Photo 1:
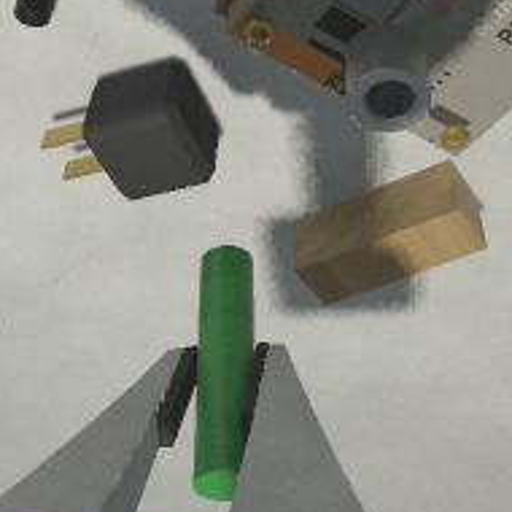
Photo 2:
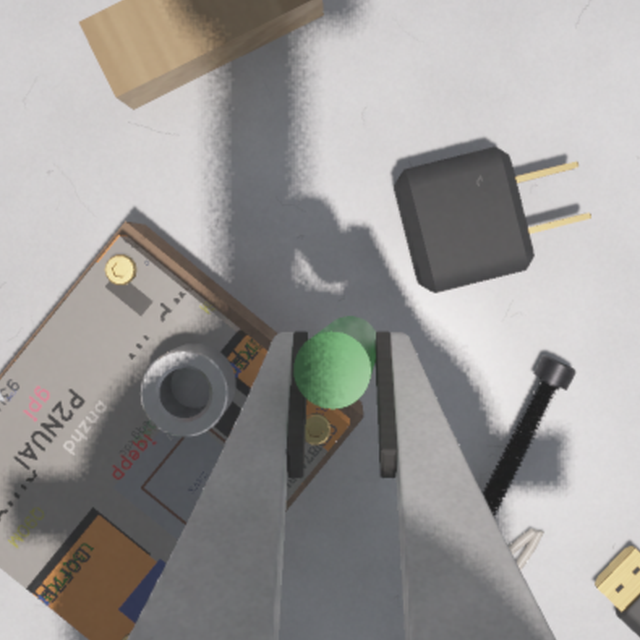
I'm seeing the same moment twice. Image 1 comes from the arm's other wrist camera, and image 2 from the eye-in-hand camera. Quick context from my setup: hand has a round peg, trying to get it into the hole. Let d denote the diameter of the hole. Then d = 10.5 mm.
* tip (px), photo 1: (226, 262)
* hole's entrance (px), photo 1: (390, 102)
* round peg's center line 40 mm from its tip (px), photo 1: (225, 462)
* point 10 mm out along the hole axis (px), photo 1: (393, 134)
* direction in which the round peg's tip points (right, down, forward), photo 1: [-0.06, -0.63, 0.78]
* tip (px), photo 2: (349, 345)
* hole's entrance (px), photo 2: (183, 393)
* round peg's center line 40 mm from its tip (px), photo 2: (334, 367)
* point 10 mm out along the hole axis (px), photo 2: (175, 400)
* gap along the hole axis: 29.8 mm
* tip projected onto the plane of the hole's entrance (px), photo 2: (348, 332)
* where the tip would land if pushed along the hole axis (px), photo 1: (235, 154)
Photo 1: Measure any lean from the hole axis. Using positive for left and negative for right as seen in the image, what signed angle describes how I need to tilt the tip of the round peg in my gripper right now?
-4°
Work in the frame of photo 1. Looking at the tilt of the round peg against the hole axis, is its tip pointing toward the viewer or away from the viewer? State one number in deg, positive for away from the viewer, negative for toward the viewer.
-1
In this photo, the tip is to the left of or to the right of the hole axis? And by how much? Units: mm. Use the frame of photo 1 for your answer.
left, 33.4 mm
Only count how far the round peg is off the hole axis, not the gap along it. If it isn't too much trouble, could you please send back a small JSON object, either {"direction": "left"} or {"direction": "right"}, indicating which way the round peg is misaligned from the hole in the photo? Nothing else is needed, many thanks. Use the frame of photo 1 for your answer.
{"direction": "left"}
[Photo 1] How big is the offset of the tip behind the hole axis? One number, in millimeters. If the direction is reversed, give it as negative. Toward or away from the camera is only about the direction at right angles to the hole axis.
15.1
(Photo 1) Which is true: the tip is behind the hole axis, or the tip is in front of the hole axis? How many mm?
behind, 15.1 mm
